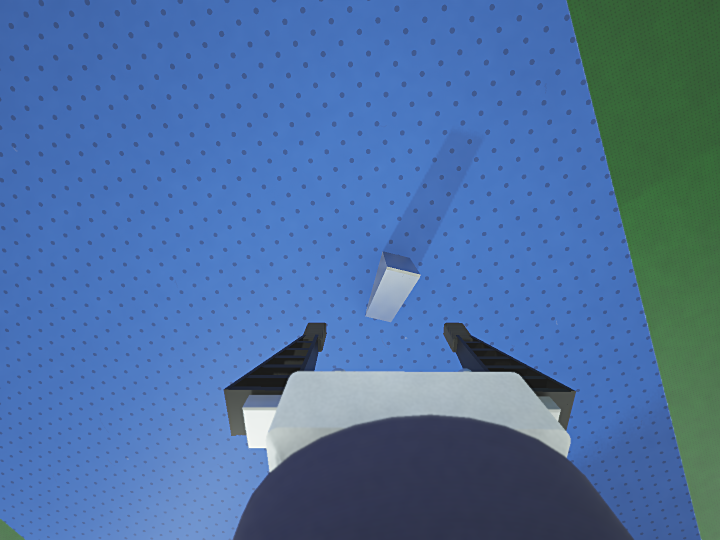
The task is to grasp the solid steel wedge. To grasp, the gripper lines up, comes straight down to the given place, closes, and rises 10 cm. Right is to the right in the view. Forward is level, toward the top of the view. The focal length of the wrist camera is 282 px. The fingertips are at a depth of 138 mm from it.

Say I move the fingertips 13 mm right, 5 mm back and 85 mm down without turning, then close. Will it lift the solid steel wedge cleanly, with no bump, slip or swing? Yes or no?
Yes

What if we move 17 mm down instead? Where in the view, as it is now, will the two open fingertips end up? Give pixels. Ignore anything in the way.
[330, 313] and [434, 313]

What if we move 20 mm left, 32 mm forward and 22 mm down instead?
[292, 255] and [399, 254]

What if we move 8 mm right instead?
[343, 328] and [459, 328]

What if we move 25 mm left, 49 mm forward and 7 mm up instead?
[260, 229] and [396, 229]

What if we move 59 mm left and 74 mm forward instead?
[180, 168] and [315, 168]

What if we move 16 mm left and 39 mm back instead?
[299, 394] and [407, 395]

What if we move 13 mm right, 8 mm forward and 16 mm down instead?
[354, 301] and [461, 301]
